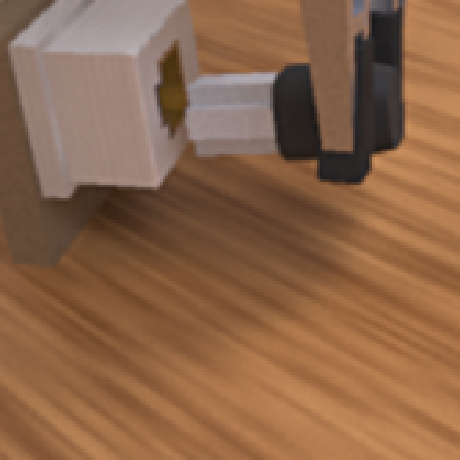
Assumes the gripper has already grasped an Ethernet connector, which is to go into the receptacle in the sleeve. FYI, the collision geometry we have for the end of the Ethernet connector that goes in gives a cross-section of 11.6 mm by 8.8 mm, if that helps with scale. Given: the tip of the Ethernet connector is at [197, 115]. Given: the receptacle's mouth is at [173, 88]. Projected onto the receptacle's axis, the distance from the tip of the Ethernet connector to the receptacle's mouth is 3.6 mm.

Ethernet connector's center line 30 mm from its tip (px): [376, 109]
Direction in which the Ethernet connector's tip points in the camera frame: [-0.96, 0.02, 0.29]
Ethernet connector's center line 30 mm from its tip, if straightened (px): [375, 124]
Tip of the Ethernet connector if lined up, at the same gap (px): [194, 89]
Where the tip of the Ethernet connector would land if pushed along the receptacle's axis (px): [177, 114]
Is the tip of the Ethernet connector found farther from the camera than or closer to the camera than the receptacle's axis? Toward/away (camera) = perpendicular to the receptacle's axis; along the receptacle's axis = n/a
Farther
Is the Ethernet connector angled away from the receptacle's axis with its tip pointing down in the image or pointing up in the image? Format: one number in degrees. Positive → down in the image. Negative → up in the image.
+5
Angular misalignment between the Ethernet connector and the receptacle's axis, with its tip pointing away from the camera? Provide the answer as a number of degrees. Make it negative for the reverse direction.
0
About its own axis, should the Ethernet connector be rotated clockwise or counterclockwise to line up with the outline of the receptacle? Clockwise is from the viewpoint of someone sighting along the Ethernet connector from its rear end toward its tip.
Counterclockwise
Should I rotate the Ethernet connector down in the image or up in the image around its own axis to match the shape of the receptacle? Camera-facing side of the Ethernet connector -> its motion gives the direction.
Down
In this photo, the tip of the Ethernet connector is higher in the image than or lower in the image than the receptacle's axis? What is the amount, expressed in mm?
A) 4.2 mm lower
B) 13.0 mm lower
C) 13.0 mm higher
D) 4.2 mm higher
A
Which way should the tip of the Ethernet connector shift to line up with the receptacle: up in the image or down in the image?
Up
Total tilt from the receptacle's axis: 5°
